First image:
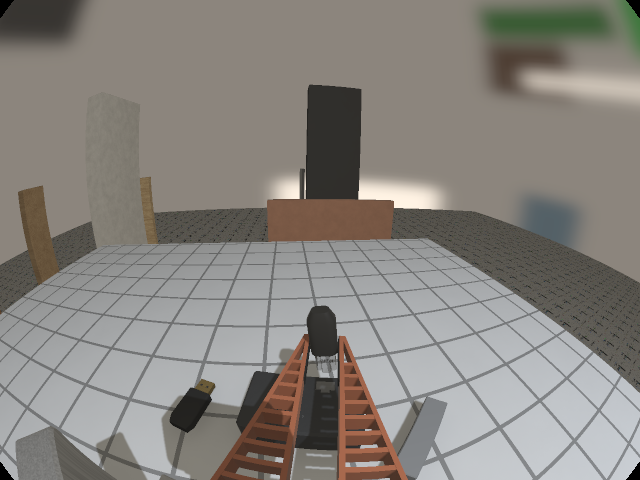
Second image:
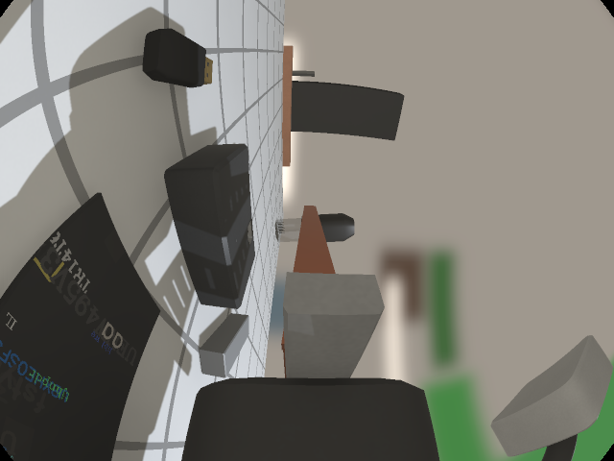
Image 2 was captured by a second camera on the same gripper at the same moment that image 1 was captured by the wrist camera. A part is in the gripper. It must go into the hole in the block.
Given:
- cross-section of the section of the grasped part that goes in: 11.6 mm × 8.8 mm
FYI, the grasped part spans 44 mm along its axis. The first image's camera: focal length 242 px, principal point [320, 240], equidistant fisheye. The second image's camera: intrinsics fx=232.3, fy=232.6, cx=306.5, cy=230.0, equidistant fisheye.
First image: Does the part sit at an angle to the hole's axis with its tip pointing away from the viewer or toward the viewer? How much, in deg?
0 degrees
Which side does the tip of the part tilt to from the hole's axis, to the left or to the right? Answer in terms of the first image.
Right
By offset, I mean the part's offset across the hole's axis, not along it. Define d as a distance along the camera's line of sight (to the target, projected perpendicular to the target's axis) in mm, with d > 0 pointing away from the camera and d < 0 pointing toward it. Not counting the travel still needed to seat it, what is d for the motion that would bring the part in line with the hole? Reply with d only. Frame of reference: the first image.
-3.7
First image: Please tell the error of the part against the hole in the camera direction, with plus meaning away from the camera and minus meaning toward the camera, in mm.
+3.7 mm
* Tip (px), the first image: [326, 366]
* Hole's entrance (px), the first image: [325, 385]
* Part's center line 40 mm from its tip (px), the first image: [320, 316]
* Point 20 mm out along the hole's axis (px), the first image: [326, 366]
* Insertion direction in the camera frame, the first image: [-0.02, 0.95, 0.30]
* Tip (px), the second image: [276, 230]
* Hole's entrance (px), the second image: [250, 232]
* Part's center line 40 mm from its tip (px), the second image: [345, 227]
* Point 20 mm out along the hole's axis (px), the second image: [284, 234]
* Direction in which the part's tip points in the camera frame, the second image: [-1.00, 0.06, 0.04]
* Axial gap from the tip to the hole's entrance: 15.1 mm
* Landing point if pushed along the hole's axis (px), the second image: [251, 229]
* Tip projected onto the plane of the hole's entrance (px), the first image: [326, 381]
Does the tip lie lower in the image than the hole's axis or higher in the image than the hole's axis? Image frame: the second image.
Higher
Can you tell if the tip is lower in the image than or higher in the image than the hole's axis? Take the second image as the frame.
Higher
